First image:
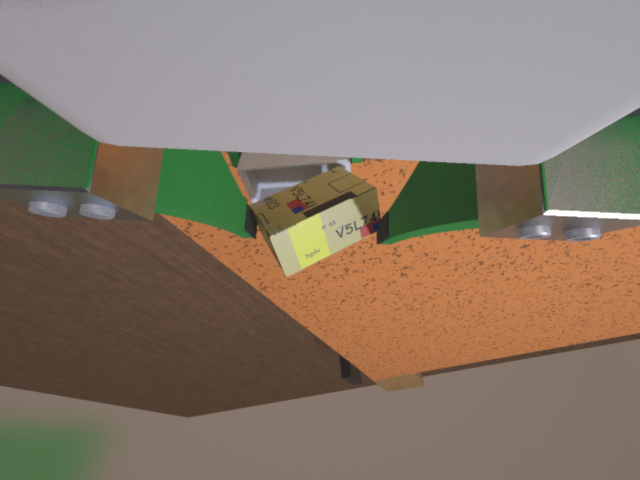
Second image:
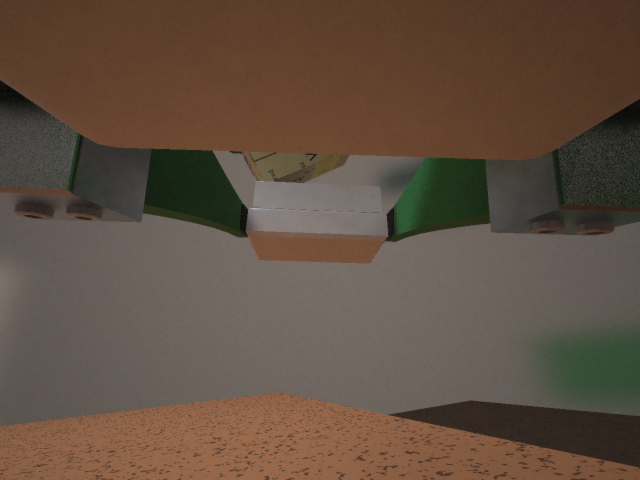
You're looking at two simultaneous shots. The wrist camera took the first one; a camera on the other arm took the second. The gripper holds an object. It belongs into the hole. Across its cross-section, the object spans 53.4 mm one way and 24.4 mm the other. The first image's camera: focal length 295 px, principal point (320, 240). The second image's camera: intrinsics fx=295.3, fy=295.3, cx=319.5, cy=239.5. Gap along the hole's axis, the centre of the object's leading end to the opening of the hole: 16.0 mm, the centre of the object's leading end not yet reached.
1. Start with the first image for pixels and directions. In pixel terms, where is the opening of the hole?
(296, 186)
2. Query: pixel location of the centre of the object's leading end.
(302, 204)
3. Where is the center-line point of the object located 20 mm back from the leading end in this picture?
(317, 219)
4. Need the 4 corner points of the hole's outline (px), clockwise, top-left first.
(244, 173), (341, 165), (344, 199), (257, 205)
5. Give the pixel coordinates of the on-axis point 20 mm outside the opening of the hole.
(293, 211)
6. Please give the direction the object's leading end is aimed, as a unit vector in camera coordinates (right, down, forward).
[-0.43, -0.47, 0.77]
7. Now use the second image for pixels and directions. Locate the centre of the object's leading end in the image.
(308, 174)
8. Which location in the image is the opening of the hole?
(316, 200)
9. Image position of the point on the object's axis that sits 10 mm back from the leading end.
(300, 158)
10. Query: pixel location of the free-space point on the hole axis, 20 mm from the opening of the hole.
(317, 170)
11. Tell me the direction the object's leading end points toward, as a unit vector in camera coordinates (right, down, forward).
[0.46, 0.89, -0.07]
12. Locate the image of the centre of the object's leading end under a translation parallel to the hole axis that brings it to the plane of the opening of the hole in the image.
(307, 198)
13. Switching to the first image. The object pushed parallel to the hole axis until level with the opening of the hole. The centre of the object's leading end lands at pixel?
(304, 184)
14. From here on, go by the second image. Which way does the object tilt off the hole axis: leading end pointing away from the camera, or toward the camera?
away
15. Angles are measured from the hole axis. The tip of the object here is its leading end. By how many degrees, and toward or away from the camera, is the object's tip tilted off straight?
18 degrees, away from the camera.
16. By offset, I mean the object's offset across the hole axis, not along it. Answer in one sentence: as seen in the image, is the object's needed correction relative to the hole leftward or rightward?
Its needed correction is rightward.
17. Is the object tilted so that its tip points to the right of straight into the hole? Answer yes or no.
yes
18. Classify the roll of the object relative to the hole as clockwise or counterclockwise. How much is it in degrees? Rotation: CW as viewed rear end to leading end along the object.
counterclockwise, 3°
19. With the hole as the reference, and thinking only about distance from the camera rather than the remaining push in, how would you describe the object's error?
Closer to the camera than the target
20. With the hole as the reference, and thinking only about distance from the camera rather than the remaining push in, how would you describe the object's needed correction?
Further from the camera
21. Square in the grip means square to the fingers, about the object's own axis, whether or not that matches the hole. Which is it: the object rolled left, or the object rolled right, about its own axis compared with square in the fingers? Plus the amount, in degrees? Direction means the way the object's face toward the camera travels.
right, 17°
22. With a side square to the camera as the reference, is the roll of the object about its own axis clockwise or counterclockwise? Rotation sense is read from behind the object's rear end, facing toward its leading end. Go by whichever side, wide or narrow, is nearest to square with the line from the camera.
counterclockwise
